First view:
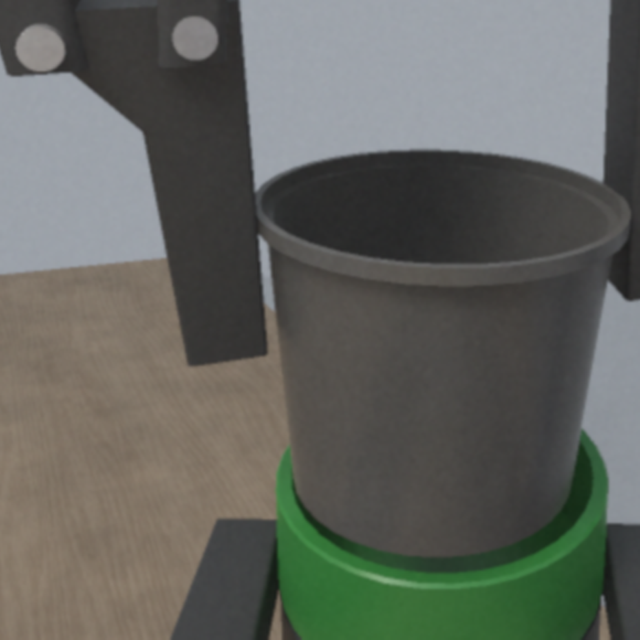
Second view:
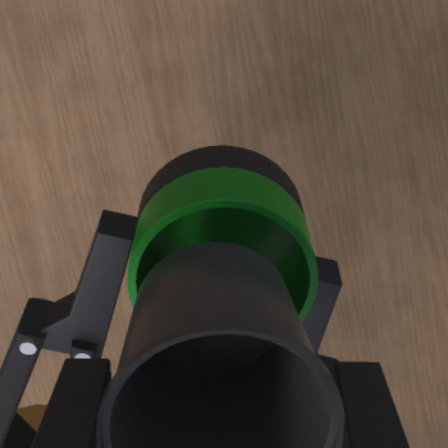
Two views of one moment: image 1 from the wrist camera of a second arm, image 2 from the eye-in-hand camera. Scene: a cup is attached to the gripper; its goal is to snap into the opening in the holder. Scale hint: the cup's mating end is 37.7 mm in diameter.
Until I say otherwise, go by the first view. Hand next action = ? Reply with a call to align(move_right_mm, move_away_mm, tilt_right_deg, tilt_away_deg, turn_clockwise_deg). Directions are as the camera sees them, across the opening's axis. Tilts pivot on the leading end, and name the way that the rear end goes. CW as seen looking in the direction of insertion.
align(1.3, 5.3, -1, -3, 0)
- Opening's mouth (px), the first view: (442, 465)
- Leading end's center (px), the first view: (433, 465)
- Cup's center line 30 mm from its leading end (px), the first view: (440, 259)
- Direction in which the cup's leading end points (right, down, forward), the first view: [-0.04, 0.97, 0.22]
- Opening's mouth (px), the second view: (223, 283)
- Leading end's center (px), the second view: (212, 309)
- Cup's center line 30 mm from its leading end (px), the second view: (219, 402)
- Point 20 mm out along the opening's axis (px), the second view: (225, 340)
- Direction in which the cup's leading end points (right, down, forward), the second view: [-0.07, -0.30, 0.95]
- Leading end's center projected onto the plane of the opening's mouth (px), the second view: (212, 300)
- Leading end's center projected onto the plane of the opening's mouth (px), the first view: (433, 489)

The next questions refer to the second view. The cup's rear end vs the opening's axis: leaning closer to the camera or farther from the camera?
Closer
